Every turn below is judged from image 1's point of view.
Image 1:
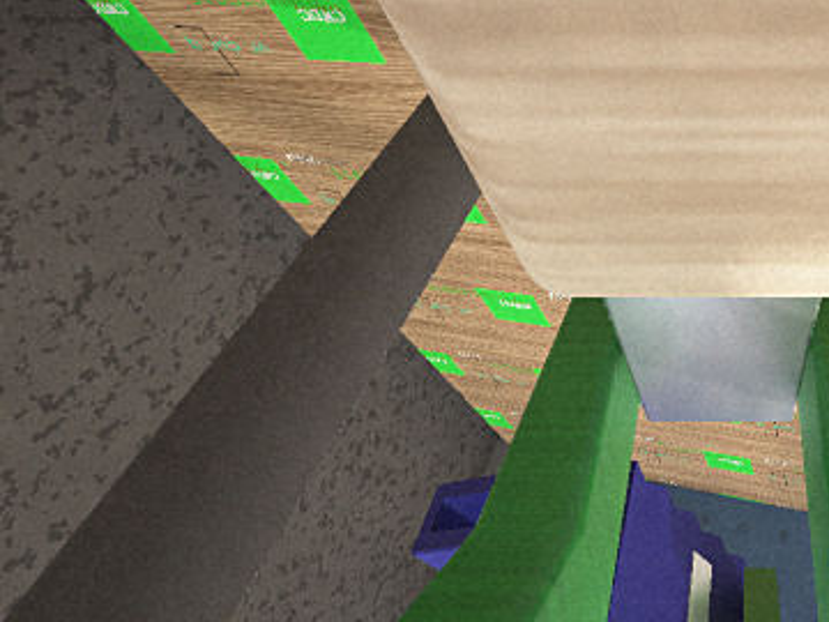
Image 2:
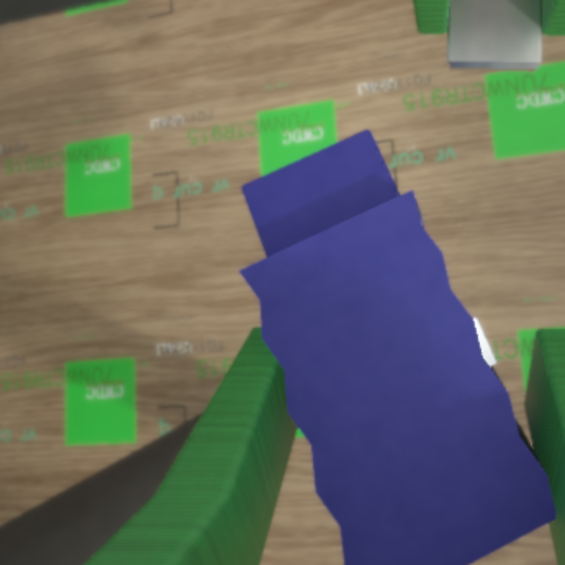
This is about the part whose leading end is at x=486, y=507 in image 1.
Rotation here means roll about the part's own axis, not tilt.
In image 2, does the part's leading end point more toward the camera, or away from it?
Away
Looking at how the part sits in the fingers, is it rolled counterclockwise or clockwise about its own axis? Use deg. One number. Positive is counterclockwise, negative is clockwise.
-3.1
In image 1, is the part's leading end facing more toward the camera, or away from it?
Toward
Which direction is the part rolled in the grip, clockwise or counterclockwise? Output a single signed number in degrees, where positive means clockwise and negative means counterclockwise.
+3.1
